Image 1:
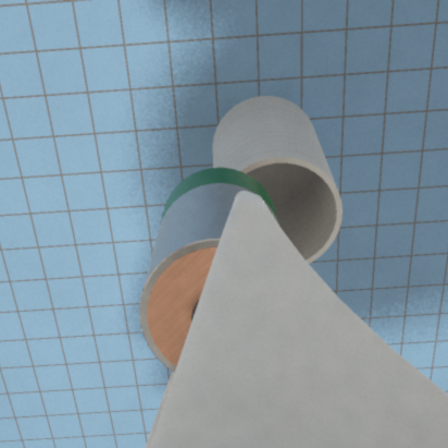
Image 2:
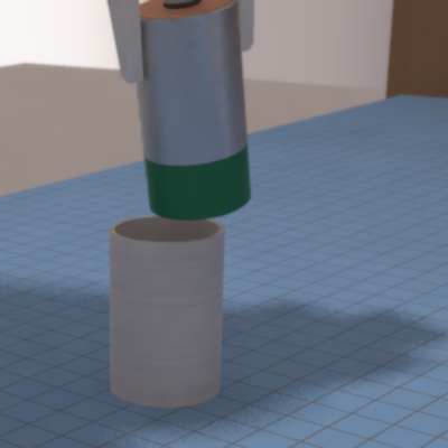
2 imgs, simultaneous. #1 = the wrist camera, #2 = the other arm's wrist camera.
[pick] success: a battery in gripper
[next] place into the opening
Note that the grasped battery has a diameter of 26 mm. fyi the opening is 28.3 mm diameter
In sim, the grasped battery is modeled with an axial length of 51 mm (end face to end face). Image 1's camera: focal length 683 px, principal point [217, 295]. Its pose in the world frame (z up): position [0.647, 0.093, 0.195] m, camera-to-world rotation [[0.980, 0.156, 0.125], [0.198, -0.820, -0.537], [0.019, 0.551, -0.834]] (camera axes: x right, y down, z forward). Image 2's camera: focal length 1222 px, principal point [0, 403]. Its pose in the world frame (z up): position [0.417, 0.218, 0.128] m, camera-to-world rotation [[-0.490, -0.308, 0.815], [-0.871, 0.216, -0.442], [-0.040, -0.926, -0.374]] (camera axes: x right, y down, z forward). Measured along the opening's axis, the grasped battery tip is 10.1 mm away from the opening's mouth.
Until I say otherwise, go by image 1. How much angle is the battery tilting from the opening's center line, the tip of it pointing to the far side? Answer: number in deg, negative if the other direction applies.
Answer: 10
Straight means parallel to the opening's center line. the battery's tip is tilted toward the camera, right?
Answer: no
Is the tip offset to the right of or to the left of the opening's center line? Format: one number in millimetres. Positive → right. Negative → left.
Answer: -13.9
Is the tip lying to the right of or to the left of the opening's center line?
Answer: left
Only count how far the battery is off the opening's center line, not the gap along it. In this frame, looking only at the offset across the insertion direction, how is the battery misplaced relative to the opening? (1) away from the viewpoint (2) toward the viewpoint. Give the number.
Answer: 2
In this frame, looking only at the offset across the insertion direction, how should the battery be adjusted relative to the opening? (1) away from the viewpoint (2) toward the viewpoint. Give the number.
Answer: 1
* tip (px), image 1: [219, 223]
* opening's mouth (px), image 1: [278, 217]
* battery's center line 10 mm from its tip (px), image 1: [219, 237]
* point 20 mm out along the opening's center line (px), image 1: [287, 259]
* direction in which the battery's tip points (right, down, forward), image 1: [0.00, -0.39, 0.92]
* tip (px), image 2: [199, 201]
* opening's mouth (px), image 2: [166, 228]
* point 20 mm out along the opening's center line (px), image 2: [167, 154]
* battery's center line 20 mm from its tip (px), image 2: [193, 126]
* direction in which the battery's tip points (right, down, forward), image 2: [0.16, 0.86, 0.49]
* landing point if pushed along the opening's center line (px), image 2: [199, 240]
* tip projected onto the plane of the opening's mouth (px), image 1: [218, 204]
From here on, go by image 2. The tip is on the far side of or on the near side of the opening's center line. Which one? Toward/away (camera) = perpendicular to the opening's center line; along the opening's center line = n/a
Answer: near side
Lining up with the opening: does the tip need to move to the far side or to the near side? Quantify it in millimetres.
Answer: far side, 12.4 mm
